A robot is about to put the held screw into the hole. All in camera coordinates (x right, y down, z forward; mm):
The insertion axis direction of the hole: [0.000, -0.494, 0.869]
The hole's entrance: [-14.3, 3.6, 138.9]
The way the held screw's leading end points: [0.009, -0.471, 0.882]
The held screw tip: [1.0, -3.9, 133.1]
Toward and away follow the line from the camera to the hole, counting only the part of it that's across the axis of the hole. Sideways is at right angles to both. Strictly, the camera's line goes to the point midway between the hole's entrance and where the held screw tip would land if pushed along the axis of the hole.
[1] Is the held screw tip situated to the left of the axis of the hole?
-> No

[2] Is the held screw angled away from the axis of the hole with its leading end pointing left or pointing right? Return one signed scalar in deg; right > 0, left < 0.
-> 1

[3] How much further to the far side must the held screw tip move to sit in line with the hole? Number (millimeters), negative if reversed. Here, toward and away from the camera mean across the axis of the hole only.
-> 10.8

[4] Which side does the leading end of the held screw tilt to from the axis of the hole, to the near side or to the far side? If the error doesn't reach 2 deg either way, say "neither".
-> neither
